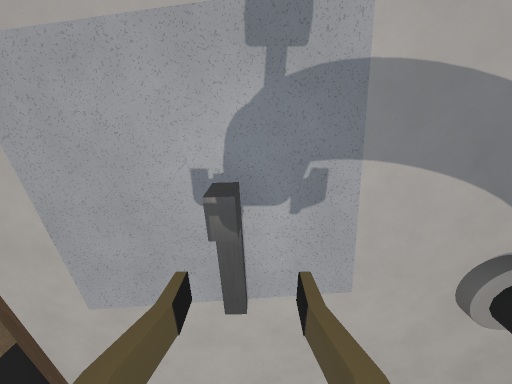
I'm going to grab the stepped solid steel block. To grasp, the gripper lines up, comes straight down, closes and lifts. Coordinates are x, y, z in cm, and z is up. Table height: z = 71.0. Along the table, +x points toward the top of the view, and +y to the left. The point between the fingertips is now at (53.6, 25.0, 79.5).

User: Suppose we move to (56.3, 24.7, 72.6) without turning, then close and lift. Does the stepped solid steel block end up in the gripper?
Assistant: No
